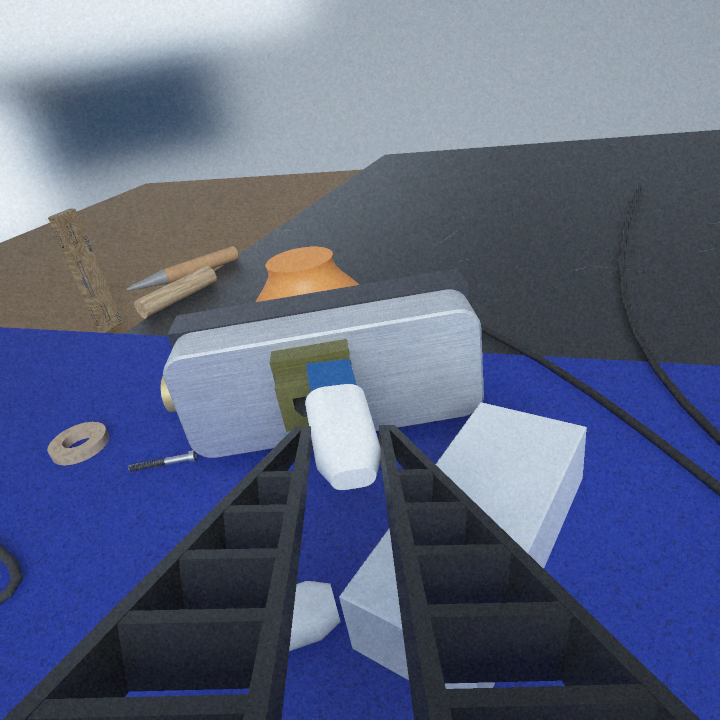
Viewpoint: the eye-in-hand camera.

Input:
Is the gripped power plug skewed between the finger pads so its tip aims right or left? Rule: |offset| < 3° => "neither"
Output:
Left
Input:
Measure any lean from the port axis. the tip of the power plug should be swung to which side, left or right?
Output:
right
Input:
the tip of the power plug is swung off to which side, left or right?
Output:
left
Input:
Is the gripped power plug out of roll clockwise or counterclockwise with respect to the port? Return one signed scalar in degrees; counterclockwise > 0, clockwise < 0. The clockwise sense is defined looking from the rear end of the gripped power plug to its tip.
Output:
-7.8
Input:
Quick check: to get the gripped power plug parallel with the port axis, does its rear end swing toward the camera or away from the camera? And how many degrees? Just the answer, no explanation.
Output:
Toward, 8.6°
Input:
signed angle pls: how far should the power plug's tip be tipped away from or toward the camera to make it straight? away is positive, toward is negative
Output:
+8.6°
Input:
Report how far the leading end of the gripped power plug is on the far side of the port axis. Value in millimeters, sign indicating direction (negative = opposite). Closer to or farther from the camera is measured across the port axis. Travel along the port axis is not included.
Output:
-18.5
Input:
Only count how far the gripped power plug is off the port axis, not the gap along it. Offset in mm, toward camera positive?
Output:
18.5 mm
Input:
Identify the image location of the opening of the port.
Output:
(315, 405)
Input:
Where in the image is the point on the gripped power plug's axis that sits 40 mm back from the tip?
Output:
(353, 478)
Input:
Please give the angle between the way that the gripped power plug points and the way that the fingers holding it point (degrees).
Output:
23.9°
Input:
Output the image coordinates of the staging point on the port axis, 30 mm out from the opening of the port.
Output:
(315, 468)
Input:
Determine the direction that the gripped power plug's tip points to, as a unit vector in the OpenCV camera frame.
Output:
[-0.19, -0.62, 0.76]
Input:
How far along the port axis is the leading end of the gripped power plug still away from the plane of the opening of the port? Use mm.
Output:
9.2 mm
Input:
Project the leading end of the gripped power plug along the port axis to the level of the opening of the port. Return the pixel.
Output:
(327, 354)
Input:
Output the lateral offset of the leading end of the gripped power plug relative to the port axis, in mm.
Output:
19.0 mm
